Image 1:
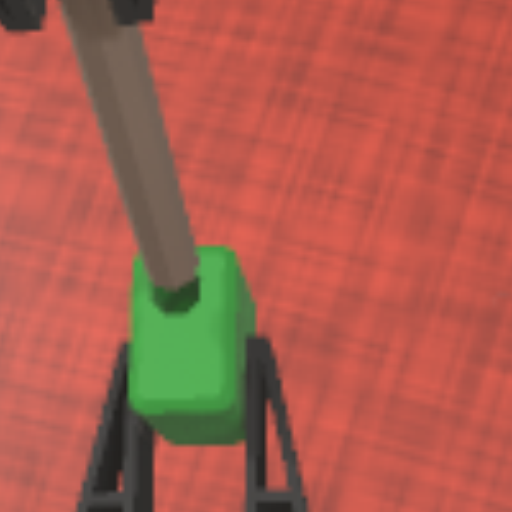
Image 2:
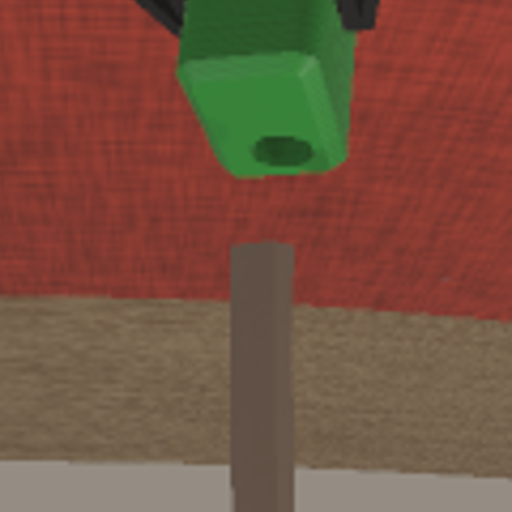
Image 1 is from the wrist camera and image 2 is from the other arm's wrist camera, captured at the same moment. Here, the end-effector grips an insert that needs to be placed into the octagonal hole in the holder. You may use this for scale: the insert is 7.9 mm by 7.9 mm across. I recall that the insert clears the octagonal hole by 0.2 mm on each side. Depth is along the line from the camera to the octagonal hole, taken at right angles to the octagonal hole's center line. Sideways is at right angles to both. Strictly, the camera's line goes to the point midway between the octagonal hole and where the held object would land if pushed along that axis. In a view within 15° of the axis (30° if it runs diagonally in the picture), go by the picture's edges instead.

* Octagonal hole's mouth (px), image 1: [175, 290]
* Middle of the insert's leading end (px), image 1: [172, 266]
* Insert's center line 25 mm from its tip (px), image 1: [147, 180]
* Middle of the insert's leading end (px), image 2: [261, 248]
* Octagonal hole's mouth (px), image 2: [281, 151]
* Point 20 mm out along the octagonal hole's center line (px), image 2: [270, 287]
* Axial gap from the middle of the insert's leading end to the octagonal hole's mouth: 14.3 mm
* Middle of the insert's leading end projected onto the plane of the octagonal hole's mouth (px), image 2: [270, 152]
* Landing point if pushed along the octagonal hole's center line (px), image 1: [185, 289]
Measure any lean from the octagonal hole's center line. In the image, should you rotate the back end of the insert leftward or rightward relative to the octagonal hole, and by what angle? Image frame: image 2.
Leftward, 3.8°
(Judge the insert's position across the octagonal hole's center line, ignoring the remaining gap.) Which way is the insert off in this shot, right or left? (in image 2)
It's off to the left.
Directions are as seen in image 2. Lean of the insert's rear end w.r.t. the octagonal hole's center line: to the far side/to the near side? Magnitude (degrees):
13.5 degrees to the far side
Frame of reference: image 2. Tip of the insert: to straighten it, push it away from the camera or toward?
Away
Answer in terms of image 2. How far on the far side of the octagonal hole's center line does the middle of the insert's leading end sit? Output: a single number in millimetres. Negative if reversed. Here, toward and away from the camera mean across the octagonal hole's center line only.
0.4
